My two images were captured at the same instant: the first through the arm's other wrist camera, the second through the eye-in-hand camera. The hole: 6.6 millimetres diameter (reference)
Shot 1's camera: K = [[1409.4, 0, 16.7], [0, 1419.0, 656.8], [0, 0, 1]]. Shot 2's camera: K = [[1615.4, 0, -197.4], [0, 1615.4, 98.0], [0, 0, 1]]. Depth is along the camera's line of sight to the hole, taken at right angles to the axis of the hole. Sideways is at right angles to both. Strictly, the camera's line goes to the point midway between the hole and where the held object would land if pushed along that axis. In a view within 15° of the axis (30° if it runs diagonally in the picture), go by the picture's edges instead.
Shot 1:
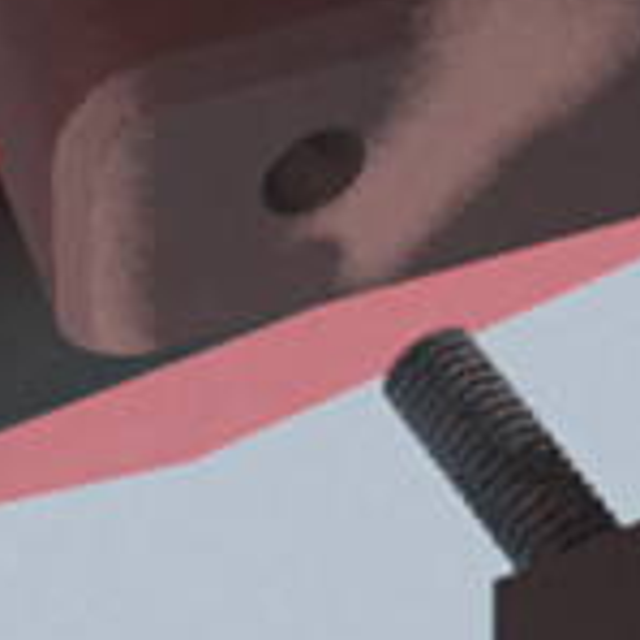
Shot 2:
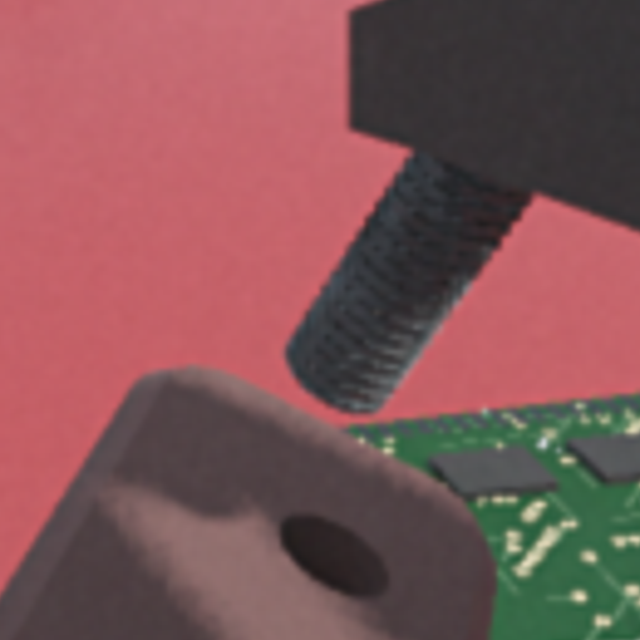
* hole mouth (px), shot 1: [314, 173]
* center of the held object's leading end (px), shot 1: [424, 362]
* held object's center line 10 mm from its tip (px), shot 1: [522, 488]
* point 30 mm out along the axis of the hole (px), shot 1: [542, 607]
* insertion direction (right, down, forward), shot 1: [-0.29, -0.86, 0.43]
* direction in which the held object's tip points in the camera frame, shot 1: [-0.40, -0.78, 0.48]
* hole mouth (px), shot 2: [333, 555]
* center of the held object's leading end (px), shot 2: [333, 376]
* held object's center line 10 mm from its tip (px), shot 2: [428, 236]
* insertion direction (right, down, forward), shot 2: [-0.29, 0.86, 0.43]
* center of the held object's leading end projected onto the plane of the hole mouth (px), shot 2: [244, 538]
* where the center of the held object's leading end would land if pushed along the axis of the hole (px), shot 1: [348, 218]
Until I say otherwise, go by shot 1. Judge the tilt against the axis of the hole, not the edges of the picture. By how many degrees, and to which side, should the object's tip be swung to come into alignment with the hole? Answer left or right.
8.0 degrees, right
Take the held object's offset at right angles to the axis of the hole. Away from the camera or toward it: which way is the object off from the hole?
away
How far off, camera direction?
5.5 mm too far from the camera.
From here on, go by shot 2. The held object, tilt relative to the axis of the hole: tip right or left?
left
